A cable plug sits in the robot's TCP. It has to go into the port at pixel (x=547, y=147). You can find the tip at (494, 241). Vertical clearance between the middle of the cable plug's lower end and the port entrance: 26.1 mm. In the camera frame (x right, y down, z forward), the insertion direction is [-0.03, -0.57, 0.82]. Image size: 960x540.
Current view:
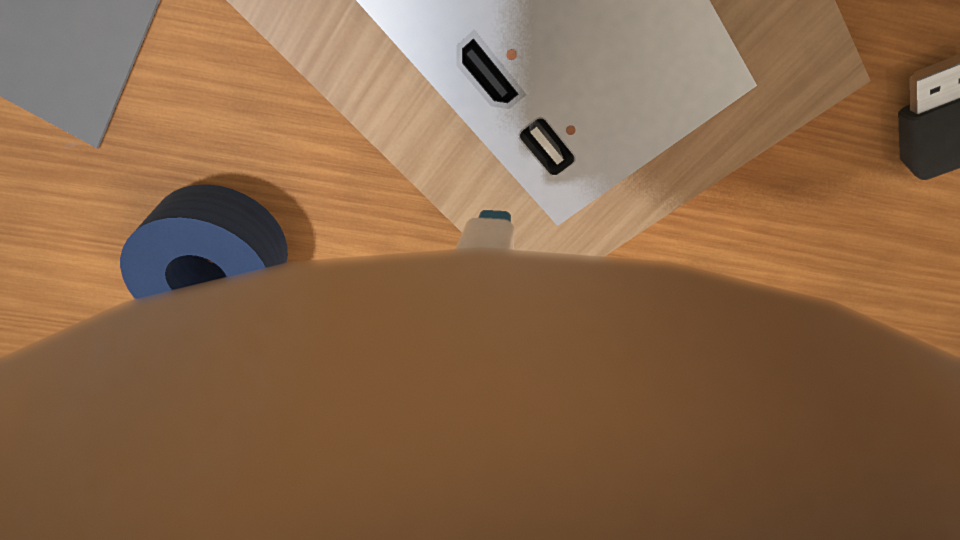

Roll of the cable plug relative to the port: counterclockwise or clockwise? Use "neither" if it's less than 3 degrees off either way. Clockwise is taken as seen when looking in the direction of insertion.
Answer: Clockwise
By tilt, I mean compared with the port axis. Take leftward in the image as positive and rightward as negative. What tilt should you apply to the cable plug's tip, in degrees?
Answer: 8°
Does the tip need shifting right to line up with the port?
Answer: Yes
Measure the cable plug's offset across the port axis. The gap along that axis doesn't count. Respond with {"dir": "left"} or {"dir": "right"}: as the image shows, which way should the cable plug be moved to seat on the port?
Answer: {"dir": "right"}
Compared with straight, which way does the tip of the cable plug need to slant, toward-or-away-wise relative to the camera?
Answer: Toward the camera
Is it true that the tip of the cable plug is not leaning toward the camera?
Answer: Yes
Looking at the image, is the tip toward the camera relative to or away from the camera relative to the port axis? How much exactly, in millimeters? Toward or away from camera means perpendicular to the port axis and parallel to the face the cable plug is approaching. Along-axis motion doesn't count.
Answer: 4 mm away
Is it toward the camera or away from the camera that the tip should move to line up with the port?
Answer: Toward
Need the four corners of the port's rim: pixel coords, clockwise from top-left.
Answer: (517, 134), (541, 115), (577, 159), (553, 177)
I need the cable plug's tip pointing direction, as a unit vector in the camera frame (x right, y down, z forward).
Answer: [0.14, -0.46, 0.88]
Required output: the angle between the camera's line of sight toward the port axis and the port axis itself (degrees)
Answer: 24
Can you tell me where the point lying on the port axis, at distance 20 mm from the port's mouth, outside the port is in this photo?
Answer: (561, 189)
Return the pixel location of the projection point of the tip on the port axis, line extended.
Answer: (566, 205)
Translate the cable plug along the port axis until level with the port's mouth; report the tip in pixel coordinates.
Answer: (488, 179)
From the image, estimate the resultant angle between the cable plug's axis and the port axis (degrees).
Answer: 12
